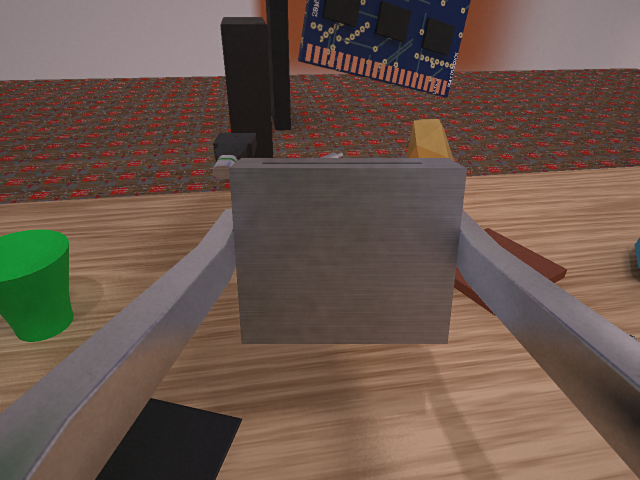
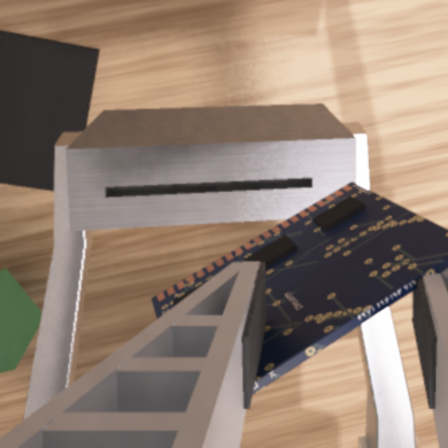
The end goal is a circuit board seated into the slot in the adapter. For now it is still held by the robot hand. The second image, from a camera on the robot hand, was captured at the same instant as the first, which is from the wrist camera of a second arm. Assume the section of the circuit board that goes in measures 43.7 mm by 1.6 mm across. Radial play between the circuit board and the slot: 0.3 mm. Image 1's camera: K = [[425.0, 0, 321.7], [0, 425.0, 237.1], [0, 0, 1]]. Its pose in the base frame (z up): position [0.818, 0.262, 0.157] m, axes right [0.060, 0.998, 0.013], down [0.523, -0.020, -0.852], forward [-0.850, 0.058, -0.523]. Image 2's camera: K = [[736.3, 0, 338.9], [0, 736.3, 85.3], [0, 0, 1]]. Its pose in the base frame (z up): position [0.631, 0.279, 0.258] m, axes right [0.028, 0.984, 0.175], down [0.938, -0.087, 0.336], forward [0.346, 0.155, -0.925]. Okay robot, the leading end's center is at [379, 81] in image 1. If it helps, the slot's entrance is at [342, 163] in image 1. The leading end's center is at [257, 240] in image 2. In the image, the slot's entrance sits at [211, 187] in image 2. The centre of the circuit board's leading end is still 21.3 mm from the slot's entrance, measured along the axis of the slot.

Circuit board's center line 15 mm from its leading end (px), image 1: [391, 16]
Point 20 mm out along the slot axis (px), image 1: [343, 86]
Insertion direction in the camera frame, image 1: [0.00, 0.95, 0.32]
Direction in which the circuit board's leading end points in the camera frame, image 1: [-0.17, 0.95, 0.26]
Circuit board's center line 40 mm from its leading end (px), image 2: [321, 311]
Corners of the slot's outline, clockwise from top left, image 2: [105, 187], [312, 177], [312, 187], [105, 197]
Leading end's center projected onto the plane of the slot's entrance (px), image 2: [252, 208]
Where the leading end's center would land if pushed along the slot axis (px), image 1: [375, 166]

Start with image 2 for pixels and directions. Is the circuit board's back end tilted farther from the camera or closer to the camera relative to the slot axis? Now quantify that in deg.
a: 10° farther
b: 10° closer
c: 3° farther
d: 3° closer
d

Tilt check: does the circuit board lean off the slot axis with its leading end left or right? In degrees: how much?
Left, 10°

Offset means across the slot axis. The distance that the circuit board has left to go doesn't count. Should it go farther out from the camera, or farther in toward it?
Farther in toward the camera, 5.7 mm.

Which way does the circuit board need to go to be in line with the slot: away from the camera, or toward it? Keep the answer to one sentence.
It needs to go toward the camera.

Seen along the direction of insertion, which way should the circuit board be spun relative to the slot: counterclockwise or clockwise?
It should be spun clockwise.

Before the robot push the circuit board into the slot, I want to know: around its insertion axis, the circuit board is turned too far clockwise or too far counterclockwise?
Too far counterclockwise

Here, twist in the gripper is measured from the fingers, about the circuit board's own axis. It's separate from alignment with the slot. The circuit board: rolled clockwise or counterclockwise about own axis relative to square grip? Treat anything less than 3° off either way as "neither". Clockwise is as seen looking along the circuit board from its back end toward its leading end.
Counterclockwise
